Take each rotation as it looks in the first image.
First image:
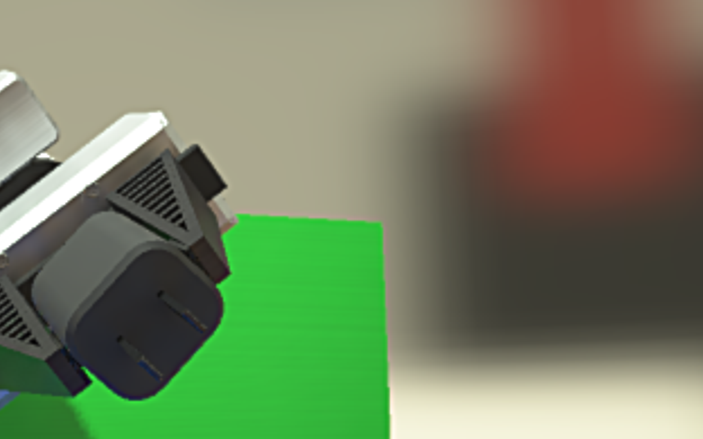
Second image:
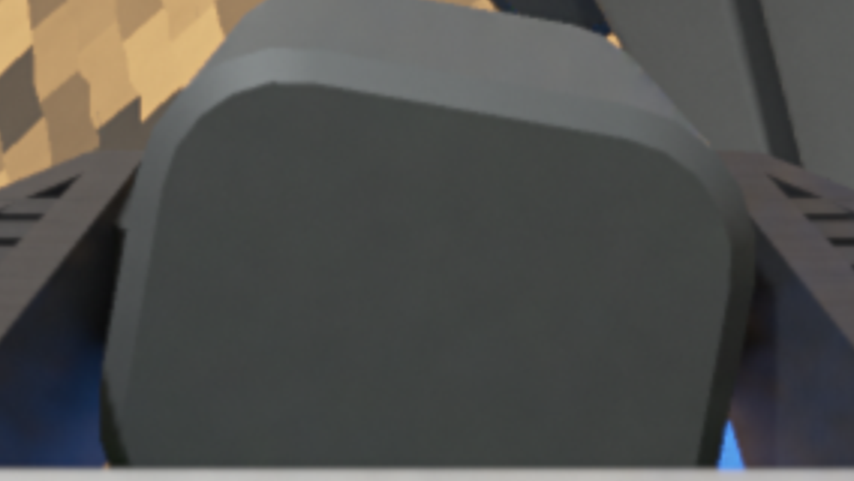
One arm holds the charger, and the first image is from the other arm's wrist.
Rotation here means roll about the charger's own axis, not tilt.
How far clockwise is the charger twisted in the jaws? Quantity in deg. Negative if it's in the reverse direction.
-10
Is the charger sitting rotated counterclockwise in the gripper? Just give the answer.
yes
